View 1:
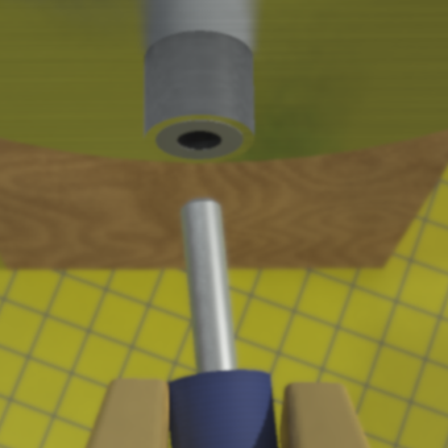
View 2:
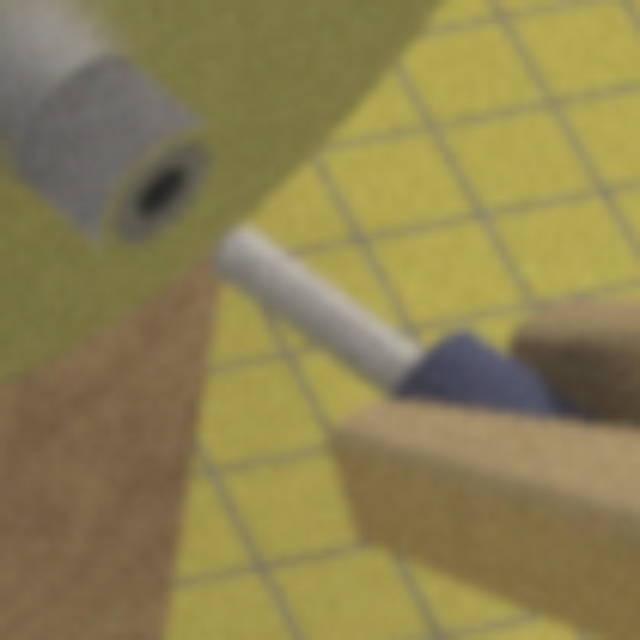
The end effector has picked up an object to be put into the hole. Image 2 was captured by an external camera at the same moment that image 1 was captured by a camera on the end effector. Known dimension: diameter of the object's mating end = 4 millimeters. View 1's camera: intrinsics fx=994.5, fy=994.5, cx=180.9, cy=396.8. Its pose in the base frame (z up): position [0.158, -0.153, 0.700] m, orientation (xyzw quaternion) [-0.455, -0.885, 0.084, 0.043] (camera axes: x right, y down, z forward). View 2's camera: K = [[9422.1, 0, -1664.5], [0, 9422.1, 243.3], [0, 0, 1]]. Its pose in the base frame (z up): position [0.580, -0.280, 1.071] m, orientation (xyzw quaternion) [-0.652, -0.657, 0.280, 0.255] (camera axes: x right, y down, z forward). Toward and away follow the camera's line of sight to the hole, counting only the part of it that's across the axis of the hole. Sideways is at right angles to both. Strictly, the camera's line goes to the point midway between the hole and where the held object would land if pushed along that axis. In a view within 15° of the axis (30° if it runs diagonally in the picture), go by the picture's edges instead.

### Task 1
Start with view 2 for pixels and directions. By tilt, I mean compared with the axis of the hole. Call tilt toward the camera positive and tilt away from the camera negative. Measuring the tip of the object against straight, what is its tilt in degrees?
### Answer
+3°
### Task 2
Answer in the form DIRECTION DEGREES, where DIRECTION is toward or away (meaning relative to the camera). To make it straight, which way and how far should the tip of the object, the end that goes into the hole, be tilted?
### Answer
away 3
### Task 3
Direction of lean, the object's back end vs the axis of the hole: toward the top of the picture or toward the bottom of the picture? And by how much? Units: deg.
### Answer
4 deg up
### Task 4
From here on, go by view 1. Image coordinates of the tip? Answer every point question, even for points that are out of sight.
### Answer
(199, 203)
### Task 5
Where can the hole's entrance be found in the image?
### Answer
(199, 140)
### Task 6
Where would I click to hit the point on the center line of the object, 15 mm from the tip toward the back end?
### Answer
(214, 351)
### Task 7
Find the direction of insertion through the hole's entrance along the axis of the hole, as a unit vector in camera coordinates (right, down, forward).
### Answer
[0.00, -0.98, 0.19]
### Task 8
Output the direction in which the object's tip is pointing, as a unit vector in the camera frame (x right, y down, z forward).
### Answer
[-0.09, -0.98, 0.19]
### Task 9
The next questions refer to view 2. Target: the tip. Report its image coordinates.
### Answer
(227, 248)
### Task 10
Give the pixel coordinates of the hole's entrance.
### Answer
(160, 192)
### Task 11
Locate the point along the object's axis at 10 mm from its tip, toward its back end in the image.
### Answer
(337, 327)
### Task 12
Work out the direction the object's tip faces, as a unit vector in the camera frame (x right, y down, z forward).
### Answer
[-0.64, -0.54, 0.55]
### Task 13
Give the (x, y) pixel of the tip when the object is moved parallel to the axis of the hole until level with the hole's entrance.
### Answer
(160, 192)
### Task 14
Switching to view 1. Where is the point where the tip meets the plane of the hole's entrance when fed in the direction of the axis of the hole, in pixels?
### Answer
(199, 140)
